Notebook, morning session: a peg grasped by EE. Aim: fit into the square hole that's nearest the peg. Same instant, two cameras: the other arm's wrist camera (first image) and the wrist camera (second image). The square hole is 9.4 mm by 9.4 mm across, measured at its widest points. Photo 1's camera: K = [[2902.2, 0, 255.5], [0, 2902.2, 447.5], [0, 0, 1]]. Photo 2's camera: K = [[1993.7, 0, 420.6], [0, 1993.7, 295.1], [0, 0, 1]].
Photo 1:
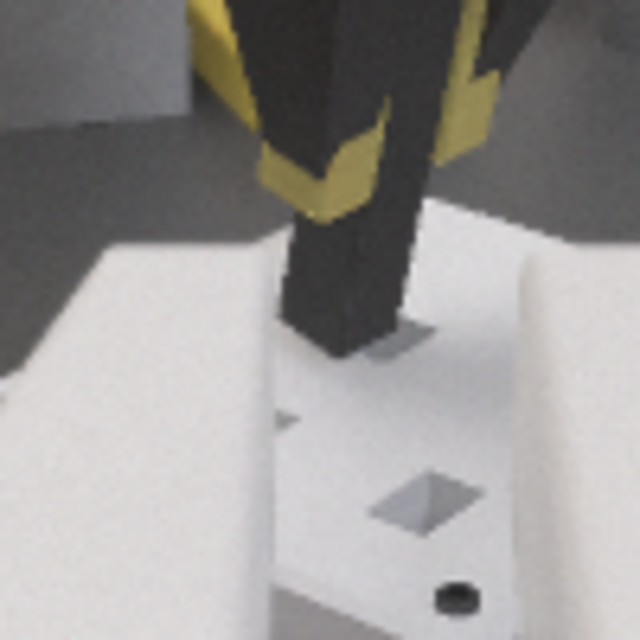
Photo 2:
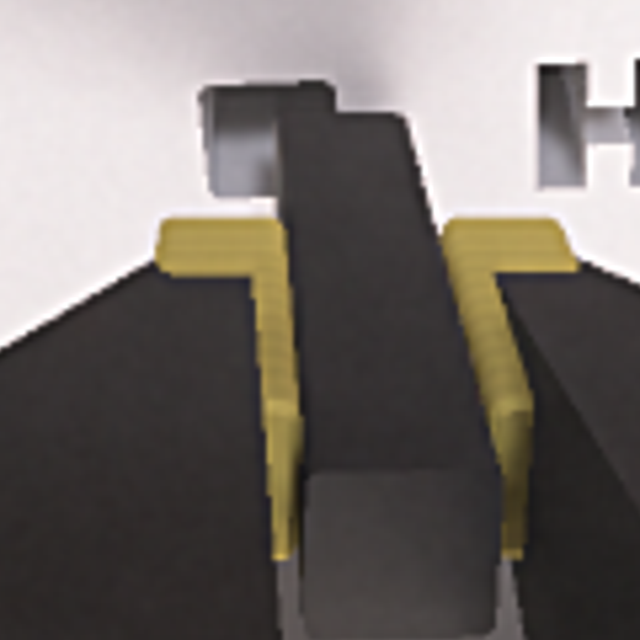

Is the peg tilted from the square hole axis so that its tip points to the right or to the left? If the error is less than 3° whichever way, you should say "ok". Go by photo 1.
left
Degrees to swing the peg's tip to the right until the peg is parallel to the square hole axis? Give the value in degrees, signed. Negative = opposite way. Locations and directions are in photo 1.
8
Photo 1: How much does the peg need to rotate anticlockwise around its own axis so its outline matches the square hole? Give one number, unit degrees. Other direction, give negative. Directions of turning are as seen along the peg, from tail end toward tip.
5
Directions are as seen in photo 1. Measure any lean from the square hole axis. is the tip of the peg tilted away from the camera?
yes
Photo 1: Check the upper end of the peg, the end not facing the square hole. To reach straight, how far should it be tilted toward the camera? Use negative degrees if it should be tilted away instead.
-10°
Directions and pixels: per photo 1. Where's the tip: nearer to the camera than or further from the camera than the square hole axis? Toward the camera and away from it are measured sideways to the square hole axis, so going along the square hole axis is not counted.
nearer
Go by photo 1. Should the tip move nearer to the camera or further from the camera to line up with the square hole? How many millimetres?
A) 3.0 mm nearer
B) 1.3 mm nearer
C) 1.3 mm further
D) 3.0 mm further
D
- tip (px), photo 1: (337, 322)
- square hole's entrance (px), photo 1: (375, 333)
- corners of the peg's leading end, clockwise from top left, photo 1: (272, 315), (335, 282), (401, 328), (339, 362)
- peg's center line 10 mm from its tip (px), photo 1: (352, 241)
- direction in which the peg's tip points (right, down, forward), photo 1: [-0.13, 0.75, 0.64]
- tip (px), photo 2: (341, 175)
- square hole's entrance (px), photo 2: (271, 141)
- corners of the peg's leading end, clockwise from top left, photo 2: (275, 112), (409, 113), (404, 236), (274, 236)
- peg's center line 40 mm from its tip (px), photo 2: (386, 458)
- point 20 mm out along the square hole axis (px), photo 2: (266, 318)
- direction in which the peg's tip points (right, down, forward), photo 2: [-0.09, -0.41, 0.91]
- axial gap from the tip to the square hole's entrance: 2.8 mm
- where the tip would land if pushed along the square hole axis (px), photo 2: (340, 153)
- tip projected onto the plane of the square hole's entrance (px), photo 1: (336, 347)
